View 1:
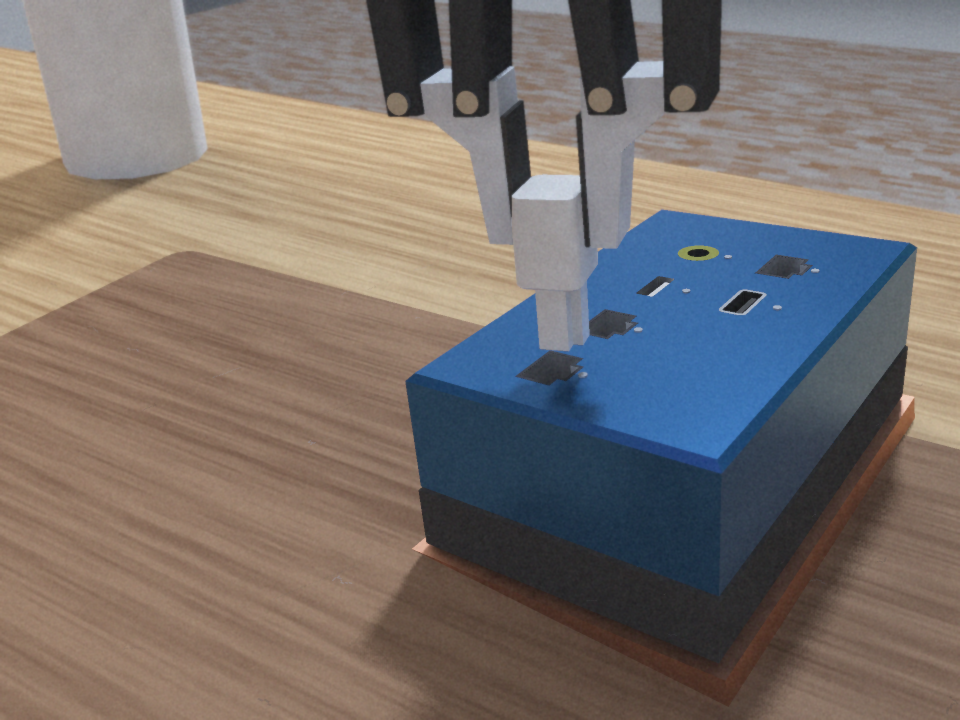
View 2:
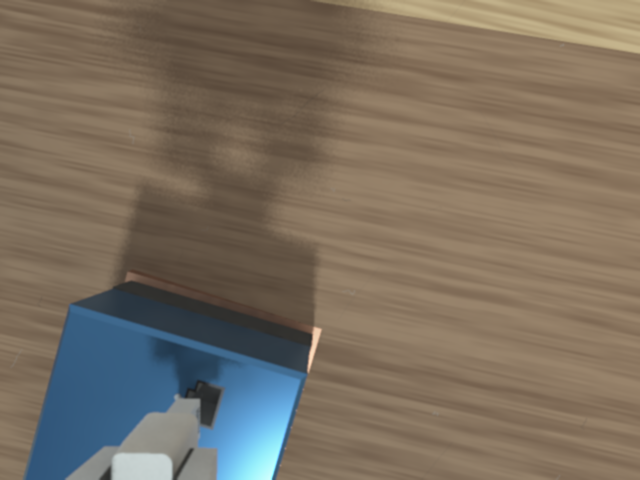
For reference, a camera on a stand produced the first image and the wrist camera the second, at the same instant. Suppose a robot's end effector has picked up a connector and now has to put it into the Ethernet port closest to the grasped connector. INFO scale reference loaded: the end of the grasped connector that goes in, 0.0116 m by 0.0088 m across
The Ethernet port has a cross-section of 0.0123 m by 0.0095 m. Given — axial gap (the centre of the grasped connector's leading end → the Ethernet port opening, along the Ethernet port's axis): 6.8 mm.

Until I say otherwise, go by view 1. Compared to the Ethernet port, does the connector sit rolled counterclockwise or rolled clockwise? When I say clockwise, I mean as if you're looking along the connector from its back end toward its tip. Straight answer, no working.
Counterclockwise
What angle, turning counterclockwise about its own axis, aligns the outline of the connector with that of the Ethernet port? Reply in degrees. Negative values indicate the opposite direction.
-15.7
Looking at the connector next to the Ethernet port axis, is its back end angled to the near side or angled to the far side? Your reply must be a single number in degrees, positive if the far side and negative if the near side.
0.0
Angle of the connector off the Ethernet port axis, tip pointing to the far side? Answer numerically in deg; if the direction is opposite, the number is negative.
0.0
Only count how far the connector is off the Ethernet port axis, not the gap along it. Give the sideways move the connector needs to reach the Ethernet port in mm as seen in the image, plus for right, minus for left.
-3.2 mm
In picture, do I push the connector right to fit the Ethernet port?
No
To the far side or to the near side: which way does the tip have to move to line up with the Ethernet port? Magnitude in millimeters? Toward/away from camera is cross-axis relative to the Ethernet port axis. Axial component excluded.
0.0 mm
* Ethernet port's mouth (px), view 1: (549, 367)
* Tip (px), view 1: (562, 339)
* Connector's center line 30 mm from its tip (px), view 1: (553, 208)
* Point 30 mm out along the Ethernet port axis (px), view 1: (540, 240)
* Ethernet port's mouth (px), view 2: (205, 404)
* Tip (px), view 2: (188, 417)
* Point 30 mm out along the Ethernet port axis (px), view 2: (172, 456)
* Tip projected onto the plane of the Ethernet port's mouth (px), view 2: (195, 407)
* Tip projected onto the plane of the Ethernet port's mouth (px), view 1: (563, 366)
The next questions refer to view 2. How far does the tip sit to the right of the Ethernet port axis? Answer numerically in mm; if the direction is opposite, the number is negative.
-3.0
